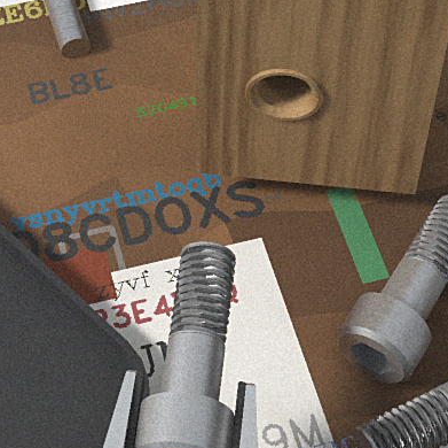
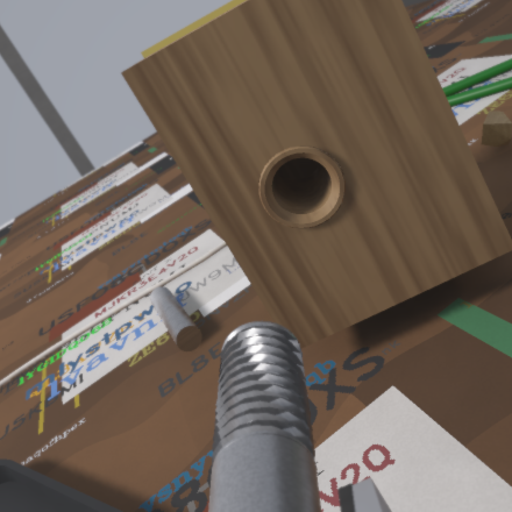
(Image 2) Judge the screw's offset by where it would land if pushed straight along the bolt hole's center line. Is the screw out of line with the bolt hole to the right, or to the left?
left
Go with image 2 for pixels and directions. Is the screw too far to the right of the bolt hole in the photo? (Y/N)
N
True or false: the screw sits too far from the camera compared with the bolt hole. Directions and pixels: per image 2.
True
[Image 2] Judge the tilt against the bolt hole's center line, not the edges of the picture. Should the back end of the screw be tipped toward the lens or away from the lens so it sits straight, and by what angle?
Toward the lens, 2.8°
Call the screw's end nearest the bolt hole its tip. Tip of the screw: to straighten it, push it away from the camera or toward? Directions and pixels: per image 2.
Away
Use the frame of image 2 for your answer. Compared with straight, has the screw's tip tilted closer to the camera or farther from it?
Closer to the camera.
